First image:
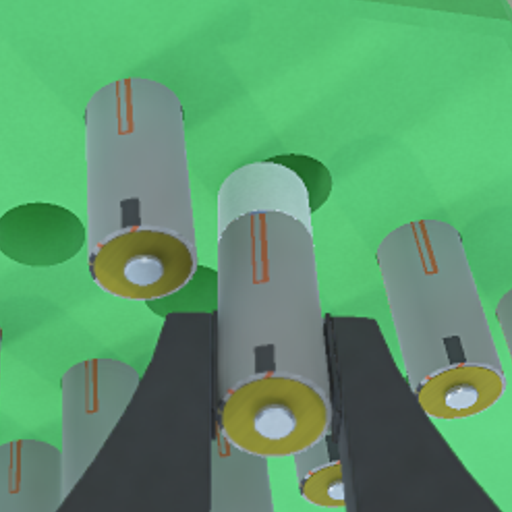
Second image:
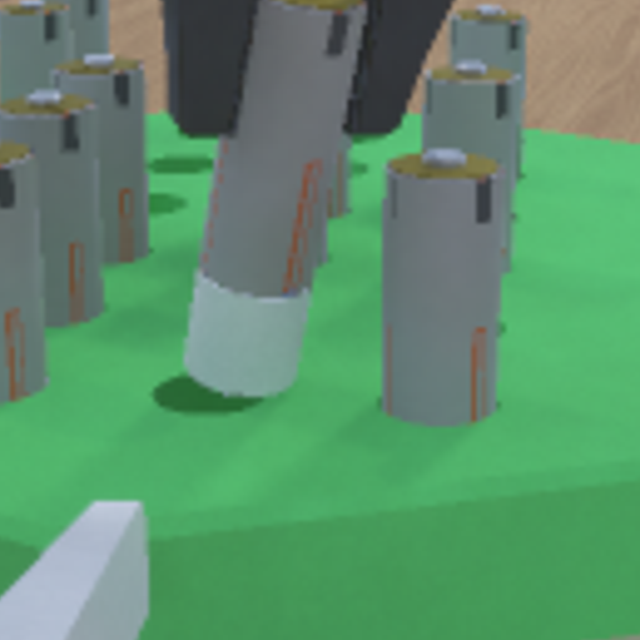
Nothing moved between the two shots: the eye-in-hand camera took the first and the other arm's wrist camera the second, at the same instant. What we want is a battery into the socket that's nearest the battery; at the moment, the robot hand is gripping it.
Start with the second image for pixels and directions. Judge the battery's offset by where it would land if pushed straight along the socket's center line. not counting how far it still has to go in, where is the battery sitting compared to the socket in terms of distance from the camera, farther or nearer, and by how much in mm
farther, 1.6 mm
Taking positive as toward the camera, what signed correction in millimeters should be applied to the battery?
+1.6 mm
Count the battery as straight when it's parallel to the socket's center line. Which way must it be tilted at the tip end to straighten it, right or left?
right
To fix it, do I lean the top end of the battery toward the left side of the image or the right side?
Left side
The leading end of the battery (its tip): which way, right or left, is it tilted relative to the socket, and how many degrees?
Left, 9.2°
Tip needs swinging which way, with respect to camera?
Toward the camera.
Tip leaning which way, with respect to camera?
Away from the camera.
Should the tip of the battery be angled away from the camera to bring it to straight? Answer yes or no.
no
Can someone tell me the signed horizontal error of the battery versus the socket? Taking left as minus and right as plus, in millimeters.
+3.8 mm
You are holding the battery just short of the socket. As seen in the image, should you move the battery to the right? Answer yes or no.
No
